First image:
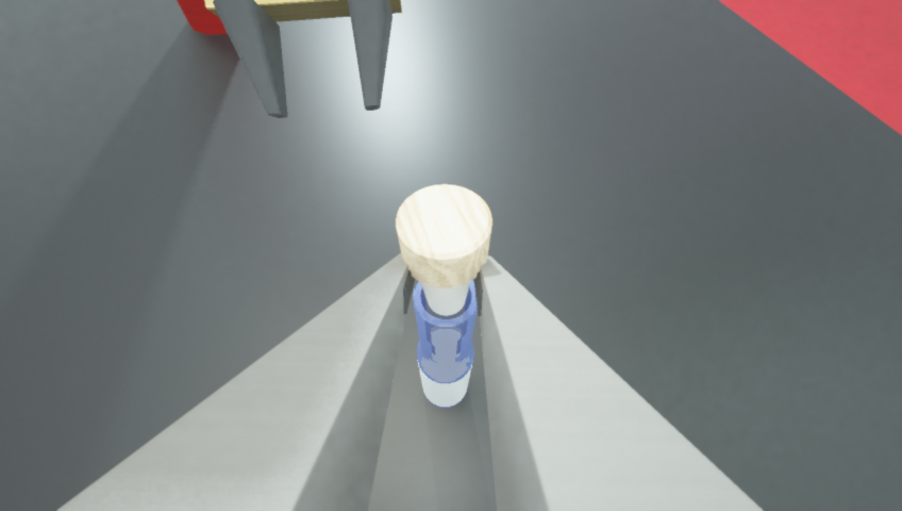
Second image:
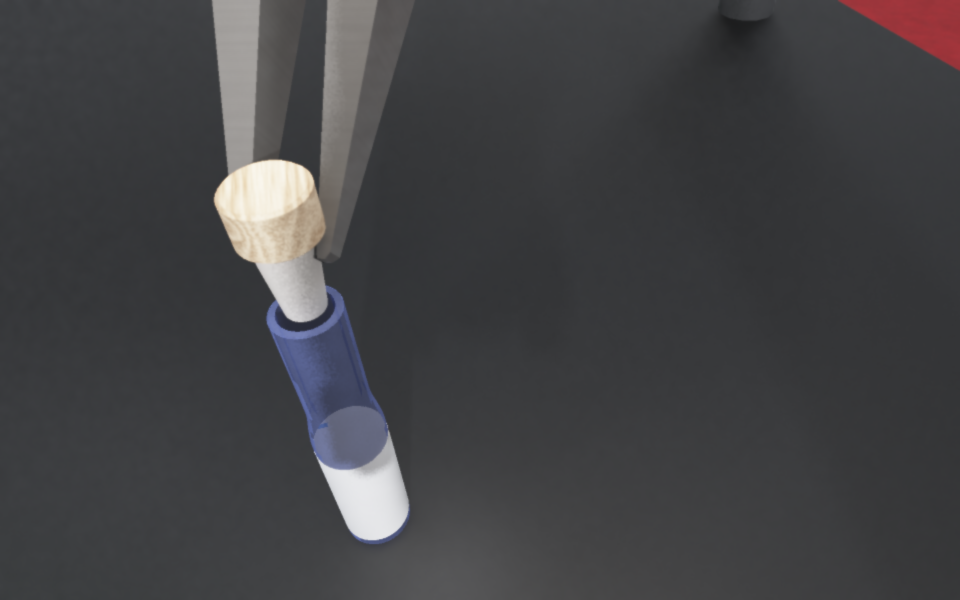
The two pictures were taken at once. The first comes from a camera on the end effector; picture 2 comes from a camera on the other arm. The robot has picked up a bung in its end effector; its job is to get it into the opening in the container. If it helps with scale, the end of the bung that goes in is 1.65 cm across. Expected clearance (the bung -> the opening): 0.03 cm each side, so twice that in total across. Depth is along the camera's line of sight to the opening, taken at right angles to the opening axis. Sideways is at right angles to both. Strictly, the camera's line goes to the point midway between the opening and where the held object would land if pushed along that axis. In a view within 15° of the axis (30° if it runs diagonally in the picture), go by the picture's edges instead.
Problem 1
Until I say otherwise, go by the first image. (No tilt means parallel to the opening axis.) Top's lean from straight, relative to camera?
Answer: 2° away from the camera.

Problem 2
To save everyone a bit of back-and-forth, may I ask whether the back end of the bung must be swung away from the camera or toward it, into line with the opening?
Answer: Toward

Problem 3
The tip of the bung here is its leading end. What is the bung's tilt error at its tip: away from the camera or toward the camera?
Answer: The tip is off by 2° toward the camera.

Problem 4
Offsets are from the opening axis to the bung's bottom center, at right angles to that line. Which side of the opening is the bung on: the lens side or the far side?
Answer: the lens side

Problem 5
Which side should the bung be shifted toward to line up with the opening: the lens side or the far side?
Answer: the far side
